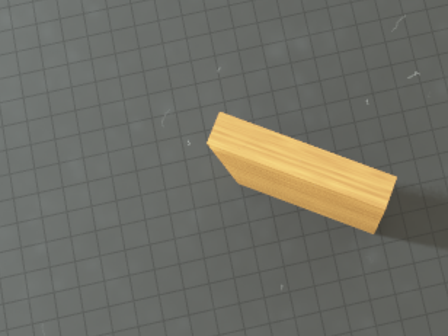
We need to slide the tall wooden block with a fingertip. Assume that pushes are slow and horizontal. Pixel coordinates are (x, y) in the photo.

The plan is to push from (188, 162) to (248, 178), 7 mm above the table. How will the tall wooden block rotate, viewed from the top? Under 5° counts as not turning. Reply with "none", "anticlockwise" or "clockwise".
none
